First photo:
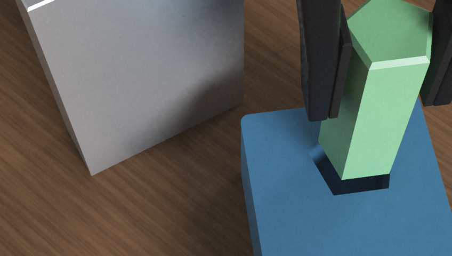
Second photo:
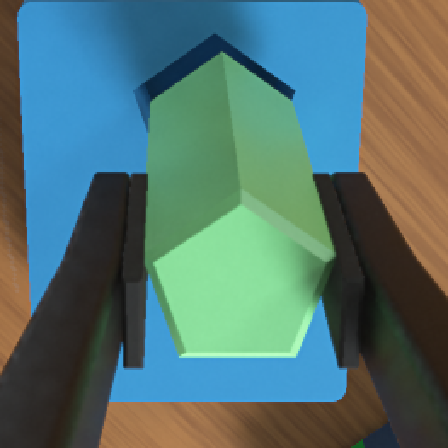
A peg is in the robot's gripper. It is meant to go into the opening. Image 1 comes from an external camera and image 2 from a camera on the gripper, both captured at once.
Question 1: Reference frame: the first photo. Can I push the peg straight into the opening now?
Yes. It's lined up and straight, so guide it straight in.
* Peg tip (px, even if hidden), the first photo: (357, 149)
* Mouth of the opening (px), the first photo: (353, 157)
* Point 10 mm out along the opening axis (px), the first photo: (357, 142)
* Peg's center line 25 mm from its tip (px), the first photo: (369, 106)
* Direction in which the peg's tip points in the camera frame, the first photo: [0.02, 0.47, 0.88]
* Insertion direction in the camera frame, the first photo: [0.02, 0.47, 0.88]
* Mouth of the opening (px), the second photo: (213, 115)
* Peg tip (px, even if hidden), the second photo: (220, 121)
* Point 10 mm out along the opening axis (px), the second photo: (215, 135)
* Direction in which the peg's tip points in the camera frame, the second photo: [0.00, -0.36, 0.93]
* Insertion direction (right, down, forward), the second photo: [0.00, -0.36, 0.93]
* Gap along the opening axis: 4 mm
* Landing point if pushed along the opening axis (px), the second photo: (219, 112)
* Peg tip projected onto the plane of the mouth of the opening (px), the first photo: (356, 155)
